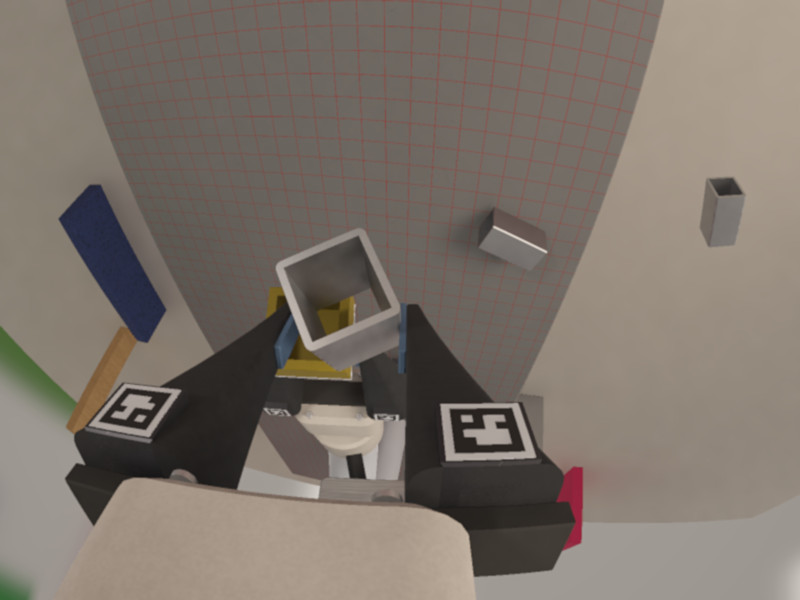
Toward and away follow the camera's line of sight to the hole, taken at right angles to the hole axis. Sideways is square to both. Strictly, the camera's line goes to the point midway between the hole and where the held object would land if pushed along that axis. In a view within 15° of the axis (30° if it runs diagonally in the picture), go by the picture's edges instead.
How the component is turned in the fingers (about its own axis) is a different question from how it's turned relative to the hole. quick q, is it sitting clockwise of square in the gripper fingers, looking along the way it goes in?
no
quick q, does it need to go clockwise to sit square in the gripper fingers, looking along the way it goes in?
yes
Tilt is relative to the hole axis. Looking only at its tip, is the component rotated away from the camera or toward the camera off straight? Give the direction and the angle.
Away from the camera, 3°
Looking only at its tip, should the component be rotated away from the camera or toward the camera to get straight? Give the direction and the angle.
Toward the camera, 3°
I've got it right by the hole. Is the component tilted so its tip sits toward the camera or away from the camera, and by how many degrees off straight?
Tip away from the camera, 3°
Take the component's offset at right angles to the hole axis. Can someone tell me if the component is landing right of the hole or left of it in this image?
It's landing right of it.
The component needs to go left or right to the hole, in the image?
Left
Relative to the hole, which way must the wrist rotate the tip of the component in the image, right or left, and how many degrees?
Left, 2 degrees
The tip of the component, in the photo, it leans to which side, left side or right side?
right
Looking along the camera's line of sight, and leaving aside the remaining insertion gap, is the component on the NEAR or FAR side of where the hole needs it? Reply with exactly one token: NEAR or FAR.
NEAR
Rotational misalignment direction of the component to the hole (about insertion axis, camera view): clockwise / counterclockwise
counterclockwise
